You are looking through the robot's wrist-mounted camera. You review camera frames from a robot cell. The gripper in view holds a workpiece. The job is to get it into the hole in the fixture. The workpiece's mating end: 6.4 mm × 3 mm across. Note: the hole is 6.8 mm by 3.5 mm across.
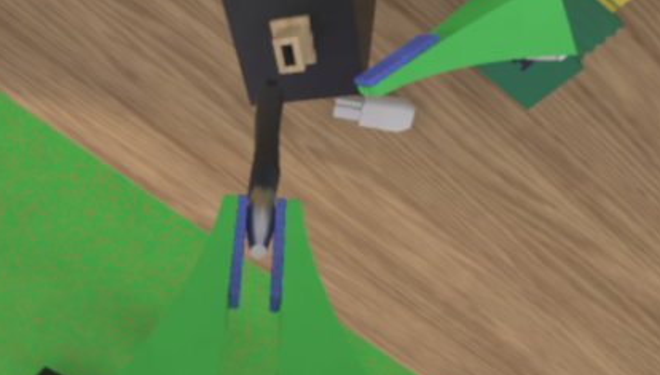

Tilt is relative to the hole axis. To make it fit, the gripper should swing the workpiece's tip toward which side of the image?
Right
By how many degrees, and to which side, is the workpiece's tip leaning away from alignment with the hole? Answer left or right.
11 degrees, left
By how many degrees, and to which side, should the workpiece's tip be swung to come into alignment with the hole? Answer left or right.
11 degrees, right
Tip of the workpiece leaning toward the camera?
Yes
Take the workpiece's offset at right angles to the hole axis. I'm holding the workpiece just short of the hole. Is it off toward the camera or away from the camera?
It's off away from the camera.
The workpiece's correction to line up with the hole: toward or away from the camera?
Toward
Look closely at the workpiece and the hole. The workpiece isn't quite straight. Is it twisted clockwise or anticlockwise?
clockwise
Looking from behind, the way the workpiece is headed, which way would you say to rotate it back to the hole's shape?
Counterclockwise.
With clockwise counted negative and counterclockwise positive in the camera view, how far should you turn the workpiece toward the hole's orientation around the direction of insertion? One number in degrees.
+21°
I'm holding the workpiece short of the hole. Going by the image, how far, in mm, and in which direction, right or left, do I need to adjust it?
1 mm, right
